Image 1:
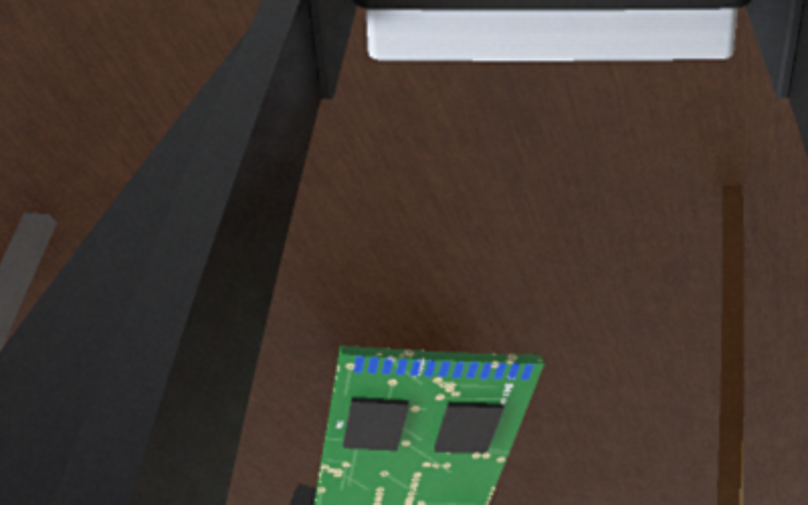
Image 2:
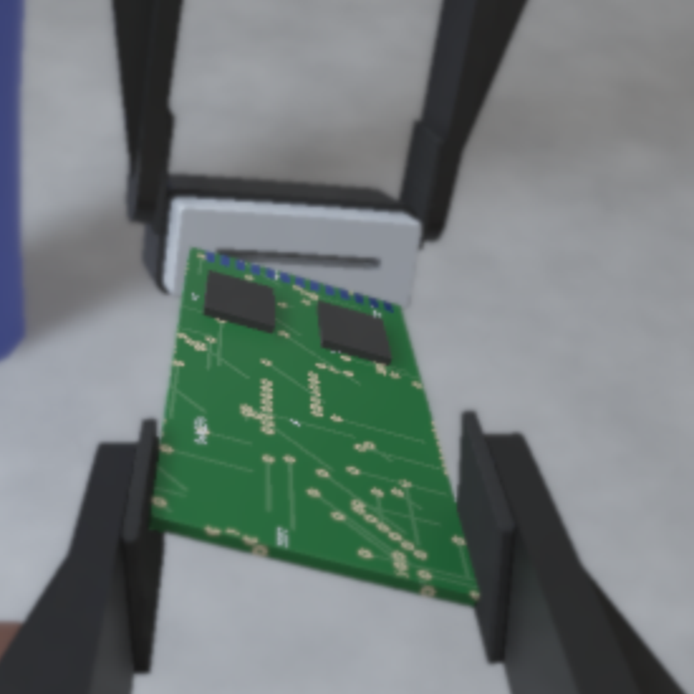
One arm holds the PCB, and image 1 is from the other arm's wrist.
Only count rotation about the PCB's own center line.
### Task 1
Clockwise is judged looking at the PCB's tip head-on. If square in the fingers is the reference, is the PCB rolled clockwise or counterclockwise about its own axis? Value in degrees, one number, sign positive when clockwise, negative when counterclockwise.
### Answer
-18
